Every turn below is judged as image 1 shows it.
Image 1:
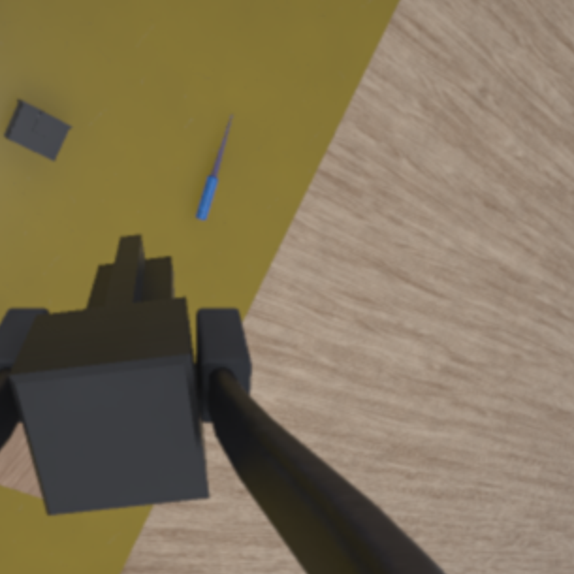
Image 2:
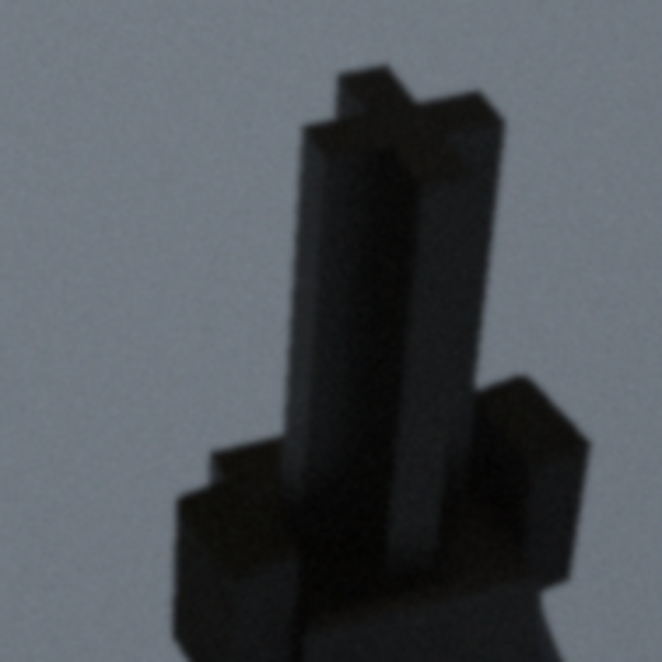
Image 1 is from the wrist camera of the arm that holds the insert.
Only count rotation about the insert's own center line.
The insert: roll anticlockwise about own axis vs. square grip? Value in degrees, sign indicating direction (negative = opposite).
7.6
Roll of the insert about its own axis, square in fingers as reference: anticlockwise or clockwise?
anticlockwise
